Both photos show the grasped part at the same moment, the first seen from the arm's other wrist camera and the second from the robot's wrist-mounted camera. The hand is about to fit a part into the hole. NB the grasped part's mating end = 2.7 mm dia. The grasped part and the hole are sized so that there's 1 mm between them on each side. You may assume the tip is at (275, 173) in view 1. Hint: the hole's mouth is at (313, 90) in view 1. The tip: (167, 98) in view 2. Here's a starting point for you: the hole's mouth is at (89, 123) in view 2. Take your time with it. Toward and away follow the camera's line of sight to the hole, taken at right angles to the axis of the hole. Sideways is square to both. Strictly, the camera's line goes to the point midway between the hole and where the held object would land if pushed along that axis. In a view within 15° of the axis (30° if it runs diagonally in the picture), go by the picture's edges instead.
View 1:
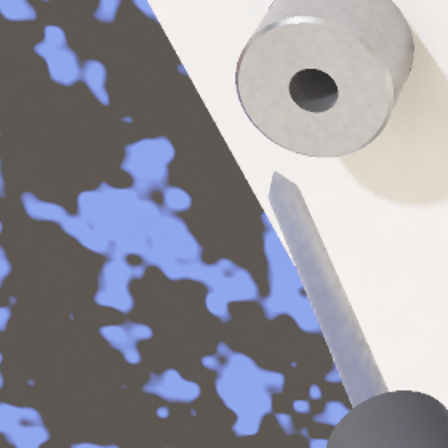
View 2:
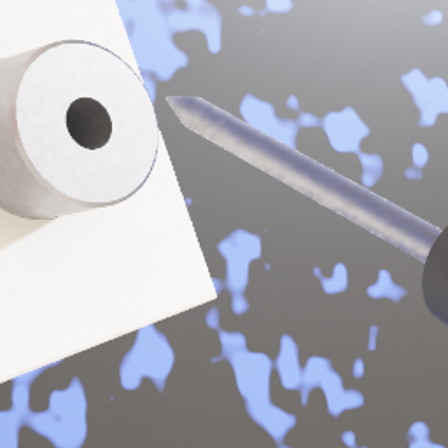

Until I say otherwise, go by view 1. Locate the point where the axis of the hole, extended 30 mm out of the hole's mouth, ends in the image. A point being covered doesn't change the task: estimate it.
(216, 272)

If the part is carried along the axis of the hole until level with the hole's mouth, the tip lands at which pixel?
(314, 99)

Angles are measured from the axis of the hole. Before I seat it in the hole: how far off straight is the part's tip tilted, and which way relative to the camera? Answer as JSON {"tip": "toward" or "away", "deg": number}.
{"tip": "away", "deg": 13.9}

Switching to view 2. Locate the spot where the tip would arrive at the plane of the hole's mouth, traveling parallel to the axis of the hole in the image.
(79, 121)

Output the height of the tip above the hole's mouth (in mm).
13.5 mm

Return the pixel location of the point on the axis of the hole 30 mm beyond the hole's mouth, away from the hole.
(300, 67)

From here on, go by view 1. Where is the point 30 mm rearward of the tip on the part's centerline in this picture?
(357, 367)

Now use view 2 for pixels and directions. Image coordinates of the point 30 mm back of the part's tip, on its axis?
(389, 221)

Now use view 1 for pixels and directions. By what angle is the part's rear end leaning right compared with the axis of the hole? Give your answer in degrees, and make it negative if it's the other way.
22.0

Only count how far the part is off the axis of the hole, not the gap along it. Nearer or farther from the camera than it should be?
farther

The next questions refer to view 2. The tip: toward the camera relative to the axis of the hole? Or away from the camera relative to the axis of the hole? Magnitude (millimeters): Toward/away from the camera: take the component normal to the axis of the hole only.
toward, 0.9 mm

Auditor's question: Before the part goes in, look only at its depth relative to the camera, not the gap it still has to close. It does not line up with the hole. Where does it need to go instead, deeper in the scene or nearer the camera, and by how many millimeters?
Deeper in the scene, 0.9 mm
